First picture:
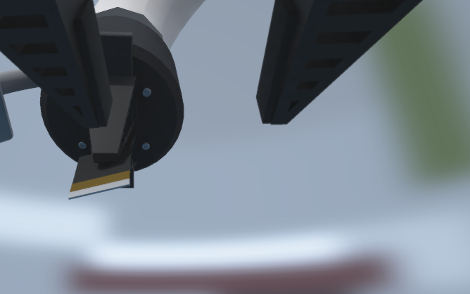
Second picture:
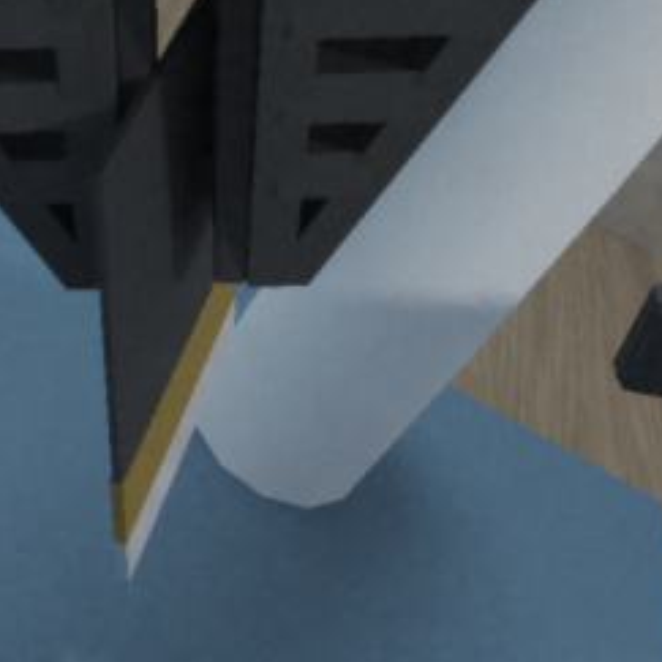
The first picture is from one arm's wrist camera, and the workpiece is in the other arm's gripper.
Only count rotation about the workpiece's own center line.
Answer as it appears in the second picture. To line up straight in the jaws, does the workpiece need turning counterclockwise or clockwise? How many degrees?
17° counterclockwise
